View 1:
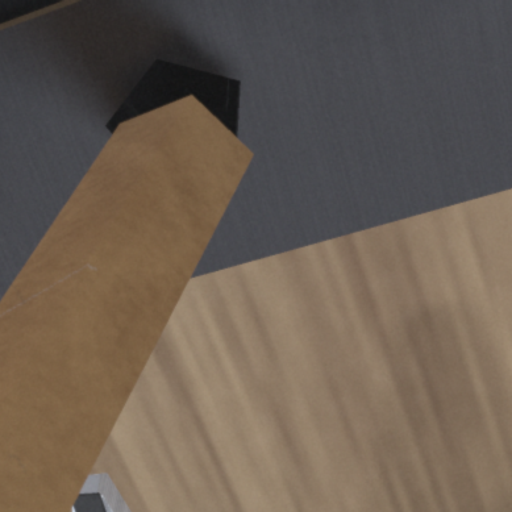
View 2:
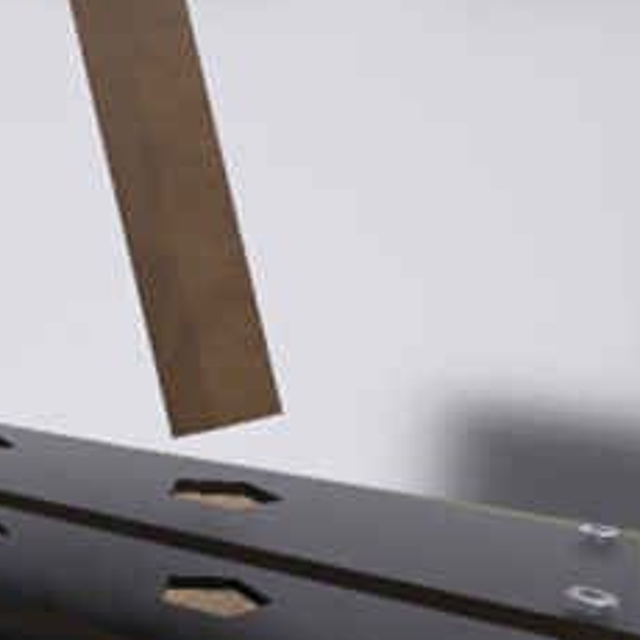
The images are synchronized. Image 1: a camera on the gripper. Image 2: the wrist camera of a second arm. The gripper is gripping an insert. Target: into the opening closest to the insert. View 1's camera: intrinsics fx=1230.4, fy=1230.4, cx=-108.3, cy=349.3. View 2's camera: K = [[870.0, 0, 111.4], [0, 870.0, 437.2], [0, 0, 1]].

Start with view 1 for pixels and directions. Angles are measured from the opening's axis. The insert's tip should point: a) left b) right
a
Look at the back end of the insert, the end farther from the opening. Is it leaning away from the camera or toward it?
Away
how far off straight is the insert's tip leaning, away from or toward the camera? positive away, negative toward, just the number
-4°
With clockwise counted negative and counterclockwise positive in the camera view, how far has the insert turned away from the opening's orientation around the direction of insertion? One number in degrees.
-24°
